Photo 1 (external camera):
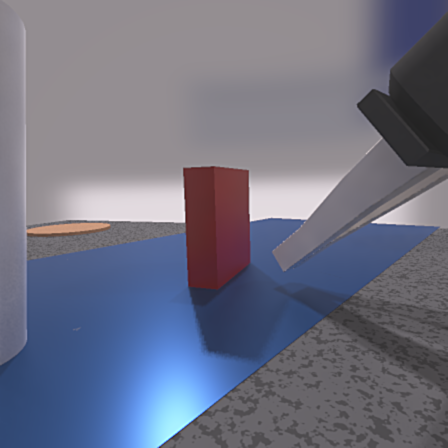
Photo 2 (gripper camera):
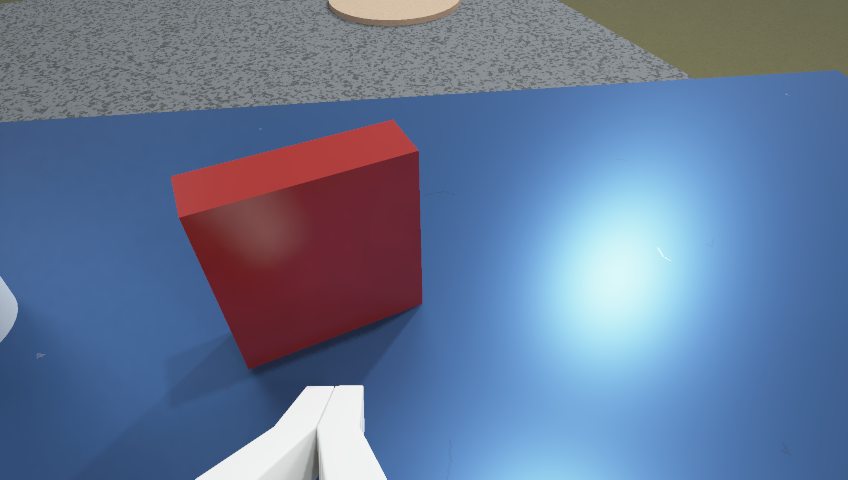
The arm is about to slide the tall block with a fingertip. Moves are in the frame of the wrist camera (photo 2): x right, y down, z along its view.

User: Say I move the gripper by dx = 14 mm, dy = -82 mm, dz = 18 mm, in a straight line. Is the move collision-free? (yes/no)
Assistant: no
